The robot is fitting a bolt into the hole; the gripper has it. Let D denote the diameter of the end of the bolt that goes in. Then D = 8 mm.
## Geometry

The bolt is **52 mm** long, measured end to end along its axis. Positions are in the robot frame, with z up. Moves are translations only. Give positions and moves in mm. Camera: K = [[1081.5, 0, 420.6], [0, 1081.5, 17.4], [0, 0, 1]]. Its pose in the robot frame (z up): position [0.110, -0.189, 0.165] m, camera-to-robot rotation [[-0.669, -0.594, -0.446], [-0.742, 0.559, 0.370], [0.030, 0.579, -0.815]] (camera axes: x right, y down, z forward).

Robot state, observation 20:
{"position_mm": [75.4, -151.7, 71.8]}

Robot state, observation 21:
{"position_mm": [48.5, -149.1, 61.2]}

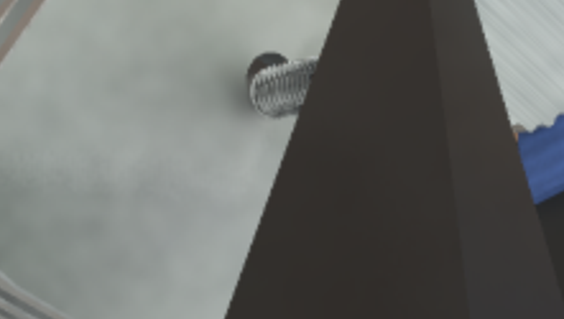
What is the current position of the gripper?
[48.5, -149.1, 61.2]
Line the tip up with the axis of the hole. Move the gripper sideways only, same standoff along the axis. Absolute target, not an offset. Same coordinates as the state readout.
[48.4, -150.4, 59.1]
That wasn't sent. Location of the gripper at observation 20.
[75.4, -151.7, 71.8]
